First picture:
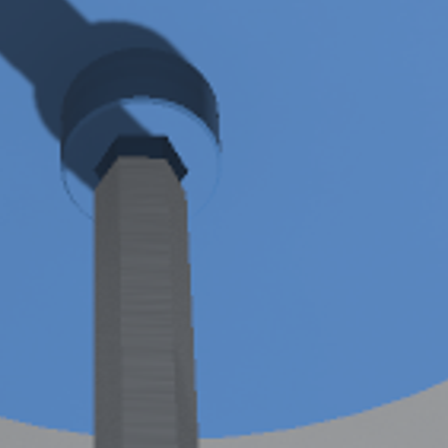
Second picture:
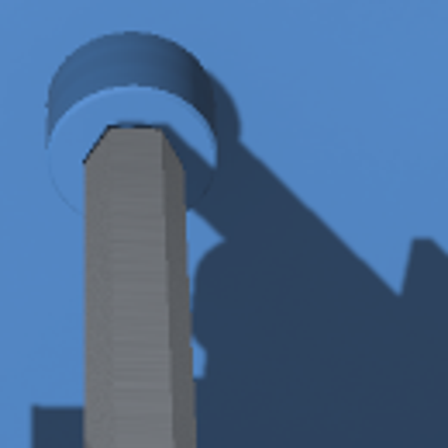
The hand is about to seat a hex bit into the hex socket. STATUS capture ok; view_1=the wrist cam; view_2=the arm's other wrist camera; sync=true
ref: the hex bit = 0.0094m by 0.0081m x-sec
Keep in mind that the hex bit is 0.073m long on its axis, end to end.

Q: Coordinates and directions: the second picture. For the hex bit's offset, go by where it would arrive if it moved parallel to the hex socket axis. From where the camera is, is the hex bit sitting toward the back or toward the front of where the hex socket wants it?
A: front
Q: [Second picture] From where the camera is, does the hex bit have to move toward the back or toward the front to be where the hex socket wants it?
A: back
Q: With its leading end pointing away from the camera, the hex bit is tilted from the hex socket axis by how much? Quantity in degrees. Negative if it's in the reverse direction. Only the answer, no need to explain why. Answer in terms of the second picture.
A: 0
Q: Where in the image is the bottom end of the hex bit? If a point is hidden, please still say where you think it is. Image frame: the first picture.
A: (140, 188)
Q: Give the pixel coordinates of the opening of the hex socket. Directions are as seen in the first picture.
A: (141, 170)
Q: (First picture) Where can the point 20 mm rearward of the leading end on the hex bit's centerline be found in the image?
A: (143, 321)
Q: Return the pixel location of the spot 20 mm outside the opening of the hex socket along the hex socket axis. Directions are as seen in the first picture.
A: (144, 302)
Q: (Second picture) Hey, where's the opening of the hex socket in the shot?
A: (132, 162)
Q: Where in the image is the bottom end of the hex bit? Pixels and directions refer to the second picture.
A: (133, 161)
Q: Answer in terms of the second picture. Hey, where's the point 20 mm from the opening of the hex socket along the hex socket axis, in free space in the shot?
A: (135, 306)
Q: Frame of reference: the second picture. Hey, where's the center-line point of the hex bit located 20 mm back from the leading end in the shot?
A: (137, 306)
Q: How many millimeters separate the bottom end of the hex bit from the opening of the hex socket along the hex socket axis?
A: 1.3 mm
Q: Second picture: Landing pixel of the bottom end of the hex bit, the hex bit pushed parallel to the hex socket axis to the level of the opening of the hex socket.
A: (133, 152)
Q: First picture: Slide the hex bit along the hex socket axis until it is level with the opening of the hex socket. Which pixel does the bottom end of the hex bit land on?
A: (140, 180)
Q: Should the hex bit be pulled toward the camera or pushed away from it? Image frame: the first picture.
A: pulled
